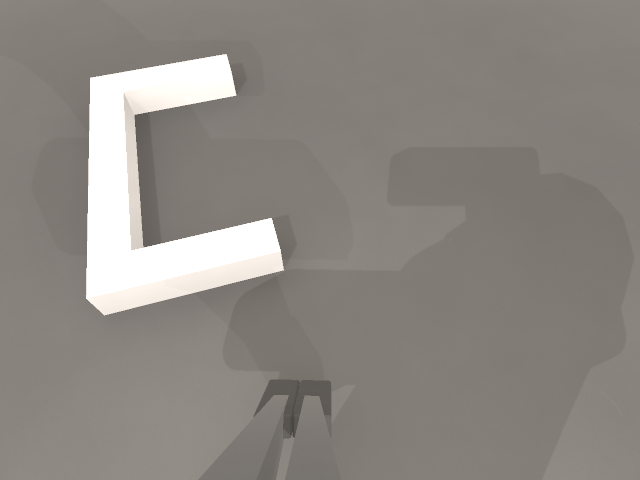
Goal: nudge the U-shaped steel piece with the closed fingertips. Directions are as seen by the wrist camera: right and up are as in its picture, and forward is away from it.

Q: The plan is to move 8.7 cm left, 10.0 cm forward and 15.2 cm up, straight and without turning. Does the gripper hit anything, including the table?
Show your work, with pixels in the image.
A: Path of the gripper's tip: (300, 389) to (161, 76)
Height above the table: 0.7 cm to 0.7 cm
After 4.9 cm, a finger hits the U-shaped steel piece at (226, 272).
Answer: Yes
